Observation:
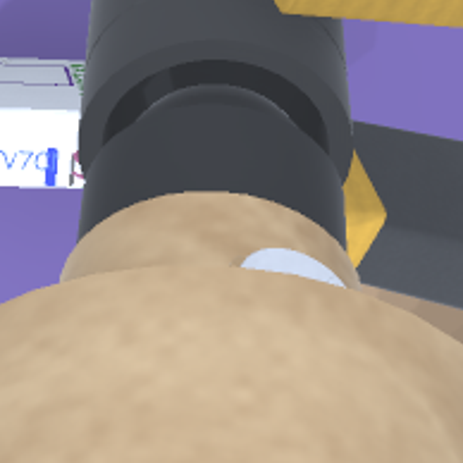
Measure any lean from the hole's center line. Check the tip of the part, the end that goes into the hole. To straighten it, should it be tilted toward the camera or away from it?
Away from it

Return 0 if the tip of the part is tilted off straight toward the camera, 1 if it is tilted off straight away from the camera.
0

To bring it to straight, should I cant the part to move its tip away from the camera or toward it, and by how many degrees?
Tip away from the camera, 2°
